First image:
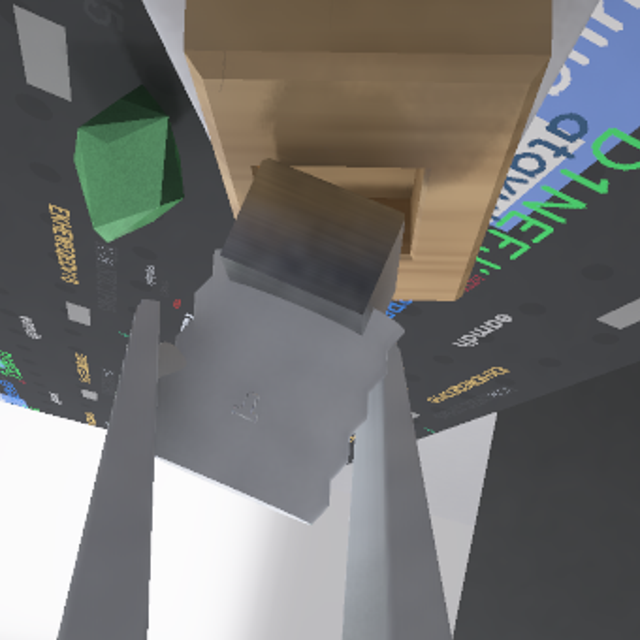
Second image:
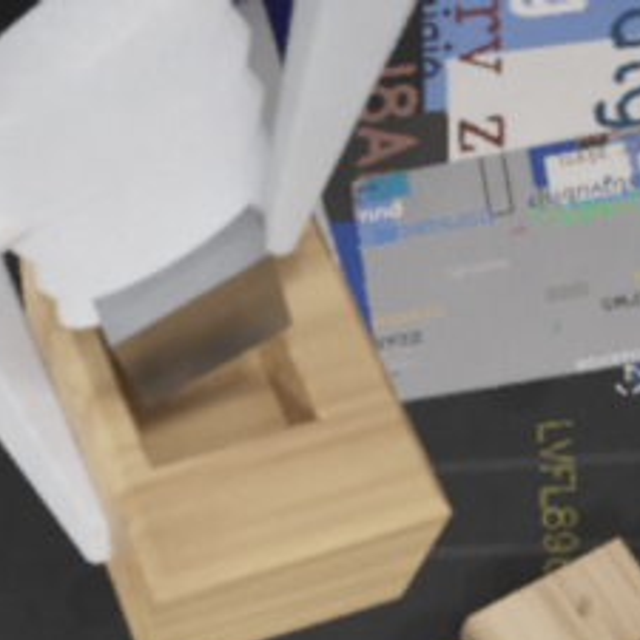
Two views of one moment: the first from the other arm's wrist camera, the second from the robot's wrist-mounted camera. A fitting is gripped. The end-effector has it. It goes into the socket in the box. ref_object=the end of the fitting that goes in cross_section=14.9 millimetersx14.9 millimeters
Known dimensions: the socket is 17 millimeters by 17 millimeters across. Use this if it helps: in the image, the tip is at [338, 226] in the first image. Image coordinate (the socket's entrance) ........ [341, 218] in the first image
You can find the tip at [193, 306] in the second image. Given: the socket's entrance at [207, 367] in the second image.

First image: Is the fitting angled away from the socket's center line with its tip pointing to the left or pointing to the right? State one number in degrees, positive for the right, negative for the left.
+22

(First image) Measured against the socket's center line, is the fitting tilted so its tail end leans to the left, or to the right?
left

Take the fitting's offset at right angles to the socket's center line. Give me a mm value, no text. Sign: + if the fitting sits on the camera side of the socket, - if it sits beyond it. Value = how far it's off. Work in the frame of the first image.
4.3

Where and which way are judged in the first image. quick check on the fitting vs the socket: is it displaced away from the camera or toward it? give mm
toward the camera, 4.3 mm

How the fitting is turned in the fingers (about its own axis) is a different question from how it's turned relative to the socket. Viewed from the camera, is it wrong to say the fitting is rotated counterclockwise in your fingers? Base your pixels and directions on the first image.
No

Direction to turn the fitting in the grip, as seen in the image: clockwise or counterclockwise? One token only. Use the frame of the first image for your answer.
clockwise
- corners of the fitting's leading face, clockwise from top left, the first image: [269, 157], [404, 213], [395, 282], [284, 236]
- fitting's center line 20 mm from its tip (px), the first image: [262, 396]
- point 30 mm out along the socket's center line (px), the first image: [333, 481]
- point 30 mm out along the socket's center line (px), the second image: [251, 58]
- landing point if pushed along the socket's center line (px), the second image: [190, 332]
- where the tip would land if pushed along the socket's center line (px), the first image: [339, 195]

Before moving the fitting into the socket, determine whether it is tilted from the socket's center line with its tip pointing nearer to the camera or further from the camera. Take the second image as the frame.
further
